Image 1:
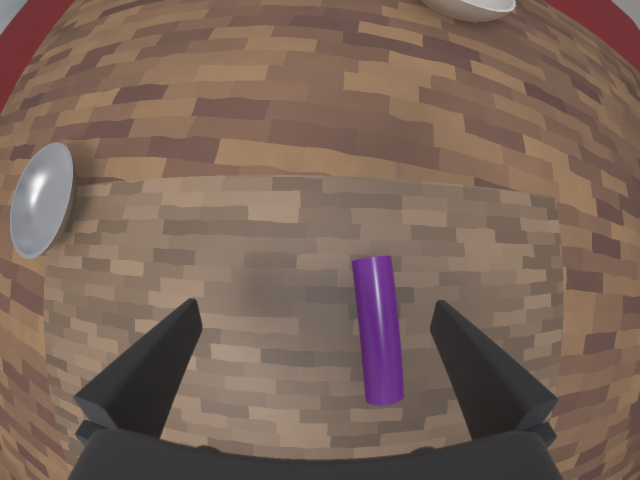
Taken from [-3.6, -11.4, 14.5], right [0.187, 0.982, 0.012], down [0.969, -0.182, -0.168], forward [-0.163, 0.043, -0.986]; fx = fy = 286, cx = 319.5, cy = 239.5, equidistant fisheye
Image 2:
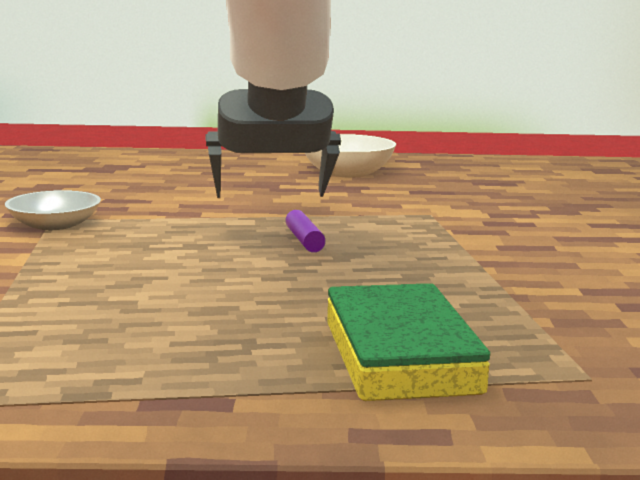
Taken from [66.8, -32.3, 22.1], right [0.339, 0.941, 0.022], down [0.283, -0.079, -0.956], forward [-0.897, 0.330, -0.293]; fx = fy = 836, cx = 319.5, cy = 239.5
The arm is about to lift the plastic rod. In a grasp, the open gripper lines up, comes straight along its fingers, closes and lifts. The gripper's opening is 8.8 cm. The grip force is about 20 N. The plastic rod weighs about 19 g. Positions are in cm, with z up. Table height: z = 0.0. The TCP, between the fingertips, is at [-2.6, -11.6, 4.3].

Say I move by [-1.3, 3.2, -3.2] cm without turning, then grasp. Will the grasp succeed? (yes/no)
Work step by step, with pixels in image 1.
Open fingertips: [284, 270] and [458, 269]
Their height above the table: 1.1 cm
Way in: clear.
The fingers overlap it by 1.4 cm from their tips.
Width at the pads: 1.9 cm
Once gripped, the pads press on it about 5° from head-on.
Weight: about 19 g
Center of mass: [379, 331]
The pads can hold that.
Answer: yes
